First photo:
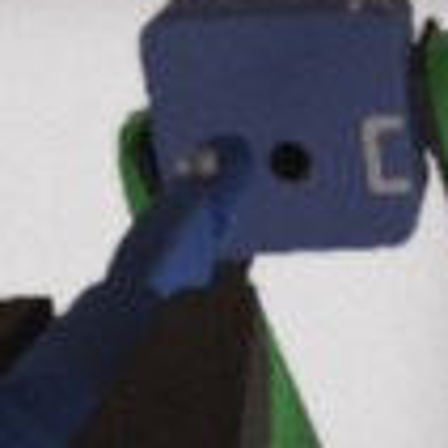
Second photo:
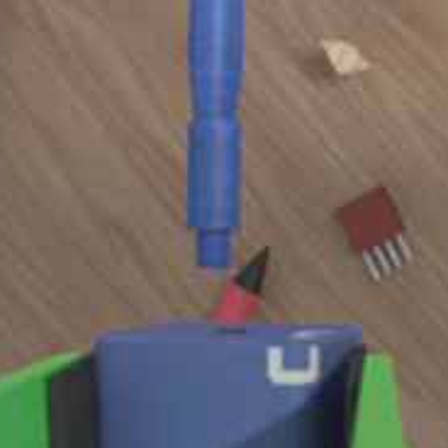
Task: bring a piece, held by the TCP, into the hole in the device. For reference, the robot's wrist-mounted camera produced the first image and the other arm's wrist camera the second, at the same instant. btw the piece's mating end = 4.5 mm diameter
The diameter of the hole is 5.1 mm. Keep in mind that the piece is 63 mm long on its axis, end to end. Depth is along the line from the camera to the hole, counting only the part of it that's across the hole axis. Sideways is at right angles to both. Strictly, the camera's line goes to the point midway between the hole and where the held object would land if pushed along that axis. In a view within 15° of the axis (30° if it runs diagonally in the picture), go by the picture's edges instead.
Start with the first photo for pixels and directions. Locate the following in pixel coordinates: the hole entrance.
[289, 162]

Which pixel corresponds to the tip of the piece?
[233, 152]

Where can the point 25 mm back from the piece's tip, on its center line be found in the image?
[179, 240]

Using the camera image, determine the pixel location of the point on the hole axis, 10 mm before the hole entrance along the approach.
[274, 193]

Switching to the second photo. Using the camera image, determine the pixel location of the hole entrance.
[231, 331]

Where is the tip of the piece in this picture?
[212, 269]

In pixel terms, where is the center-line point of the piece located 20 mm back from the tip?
[214, 120]

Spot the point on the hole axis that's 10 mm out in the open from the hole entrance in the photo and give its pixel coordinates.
[232, 254]

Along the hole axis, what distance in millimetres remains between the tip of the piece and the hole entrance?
8.0 mm

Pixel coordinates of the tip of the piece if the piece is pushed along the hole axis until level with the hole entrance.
[212, 328]

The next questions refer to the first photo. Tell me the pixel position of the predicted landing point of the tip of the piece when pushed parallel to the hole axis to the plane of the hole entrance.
[247, 129]

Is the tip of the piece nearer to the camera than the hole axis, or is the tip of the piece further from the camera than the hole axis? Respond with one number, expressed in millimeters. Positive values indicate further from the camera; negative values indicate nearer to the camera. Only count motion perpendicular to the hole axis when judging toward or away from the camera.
-0.9

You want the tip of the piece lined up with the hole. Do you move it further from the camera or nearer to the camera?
Further

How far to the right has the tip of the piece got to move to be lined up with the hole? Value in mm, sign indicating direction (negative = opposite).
5.9

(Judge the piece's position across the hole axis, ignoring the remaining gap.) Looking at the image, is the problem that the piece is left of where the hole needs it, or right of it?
It's left of it.
